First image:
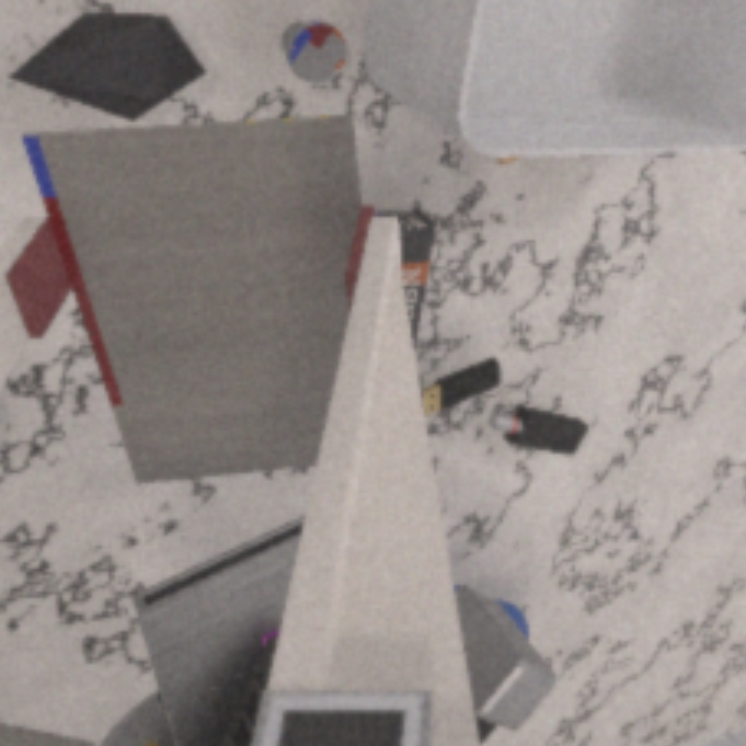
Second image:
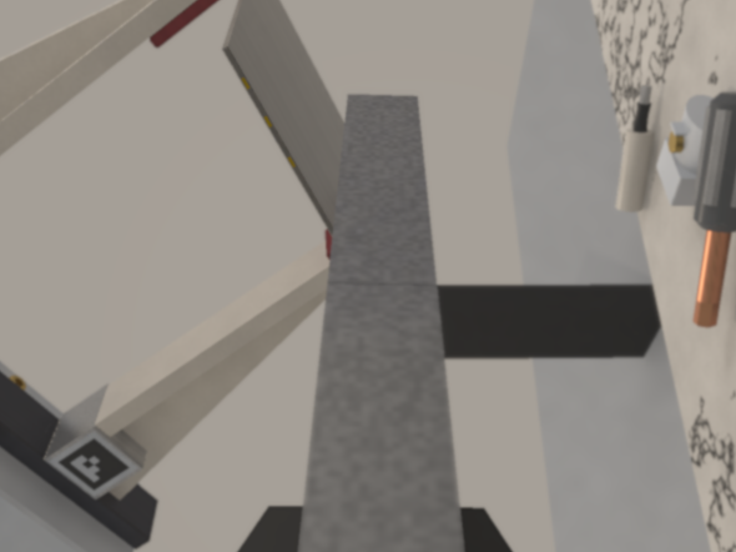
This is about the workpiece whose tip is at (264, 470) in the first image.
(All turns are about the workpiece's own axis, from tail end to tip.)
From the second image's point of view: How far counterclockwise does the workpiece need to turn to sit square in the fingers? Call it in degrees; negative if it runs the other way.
8
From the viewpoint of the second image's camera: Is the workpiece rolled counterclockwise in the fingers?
no
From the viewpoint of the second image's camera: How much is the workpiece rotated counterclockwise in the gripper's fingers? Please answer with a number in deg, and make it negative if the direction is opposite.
-8
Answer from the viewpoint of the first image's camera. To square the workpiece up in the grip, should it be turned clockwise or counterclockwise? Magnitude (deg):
clockwise, 8 degrees
